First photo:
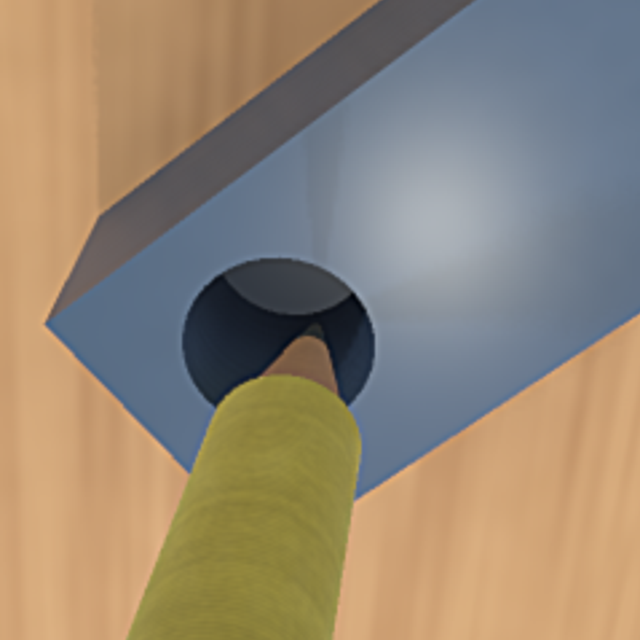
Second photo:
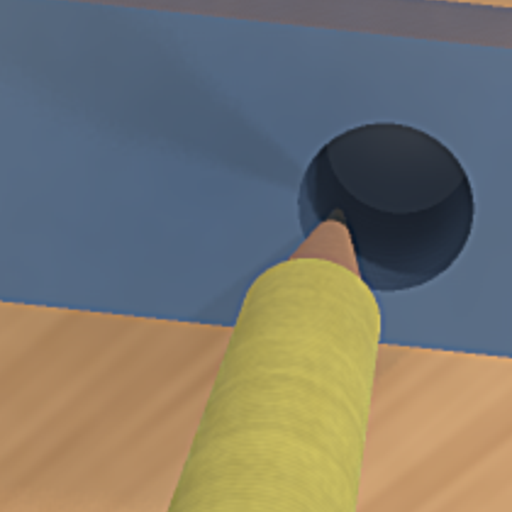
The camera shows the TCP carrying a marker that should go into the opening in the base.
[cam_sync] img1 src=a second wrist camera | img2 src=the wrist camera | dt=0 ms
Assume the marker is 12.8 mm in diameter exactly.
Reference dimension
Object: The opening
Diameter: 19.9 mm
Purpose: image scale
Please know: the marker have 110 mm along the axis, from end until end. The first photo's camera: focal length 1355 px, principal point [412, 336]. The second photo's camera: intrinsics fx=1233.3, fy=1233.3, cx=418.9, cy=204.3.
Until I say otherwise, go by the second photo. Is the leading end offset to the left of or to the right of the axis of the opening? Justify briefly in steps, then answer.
Leading end at [337, 214], opening at [385, 208]
Gap along the axis ≈ 2.9 mm
Pushed straight in, it lands at [340, 206]
Its miss has a component of 44.6 px left
Scale that way ≈ 8.88 px/mm
Offset = 44.6 / 8.88 = 5.0 mm
Final answer: Left

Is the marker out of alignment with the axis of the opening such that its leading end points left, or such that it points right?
Left

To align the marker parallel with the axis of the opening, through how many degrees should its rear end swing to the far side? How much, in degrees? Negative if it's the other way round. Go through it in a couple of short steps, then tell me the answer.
Leading end at [337, 214]
50 mm back along its center line: [271, 480]
If it were straight, that would be at [266, 428]
The difference has a component of 49.9 px to the far side
At about 12.22 px/mm, that's 49.9 / 12.22 = 4.1 mm
Its rear end leans asin(4.1 / 50) = 5° that way, so its leading end points to the near side
Final answer: -5
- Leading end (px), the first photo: [315, 329]
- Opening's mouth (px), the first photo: [279, 346]
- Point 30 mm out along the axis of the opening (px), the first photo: [256, 508]
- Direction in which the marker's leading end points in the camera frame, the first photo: [0.03, -0.38, 0.92]
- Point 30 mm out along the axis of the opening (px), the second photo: [363, 310]
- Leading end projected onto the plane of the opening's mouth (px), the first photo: [316, 317]
